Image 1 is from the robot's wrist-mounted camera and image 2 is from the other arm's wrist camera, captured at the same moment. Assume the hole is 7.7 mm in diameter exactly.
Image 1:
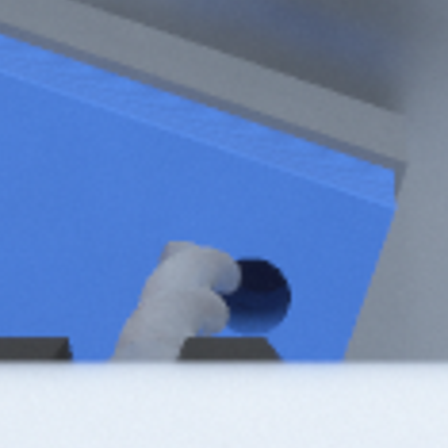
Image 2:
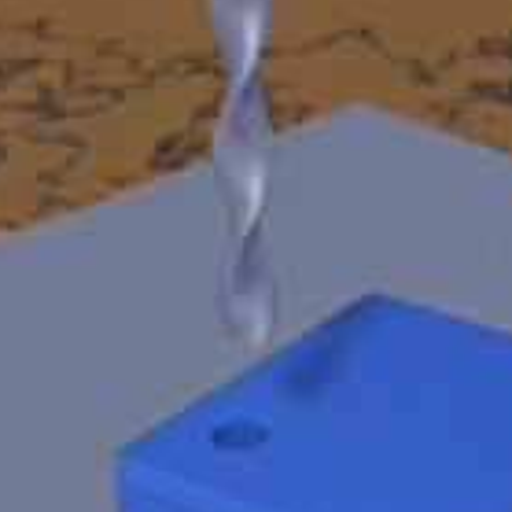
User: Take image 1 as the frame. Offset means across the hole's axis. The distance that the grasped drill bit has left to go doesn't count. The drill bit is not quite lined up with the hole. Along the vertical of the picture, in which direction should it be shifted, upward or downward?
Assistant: Downward

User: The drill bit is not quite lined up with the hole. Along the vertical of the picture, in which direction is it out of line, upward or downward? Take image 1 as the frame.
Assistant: Upward

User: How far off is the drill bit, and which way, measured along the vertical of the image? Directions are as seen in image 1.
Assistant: 5.9 mm toward the top

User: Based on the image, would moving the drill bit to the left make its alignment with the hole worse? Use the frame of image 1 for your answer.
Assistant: Yes

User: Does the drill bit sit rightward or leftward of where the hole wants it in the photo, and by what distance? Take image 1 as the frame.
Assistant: Leftward, 3.6 mm

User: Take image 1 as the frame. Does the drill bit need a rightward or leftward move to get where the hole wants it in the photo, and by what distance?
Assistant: Rightward, 3.6 mm
